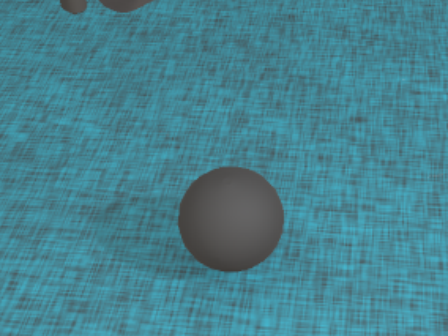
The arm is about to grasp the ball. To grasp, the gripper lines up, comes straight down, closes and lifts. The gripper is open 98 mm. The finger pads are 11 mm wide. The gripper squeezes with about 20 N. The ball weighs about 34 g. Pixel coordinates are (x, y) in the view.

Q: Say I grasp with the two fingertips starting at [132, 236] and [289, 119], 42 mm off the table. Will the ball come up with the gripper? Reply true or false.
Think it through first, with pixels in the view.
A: Way in: clear.
The fingers overlap it by 5 mm from their tips.
They meet a corner or a slope.
That's too steep for friction to hold.
Answer: false
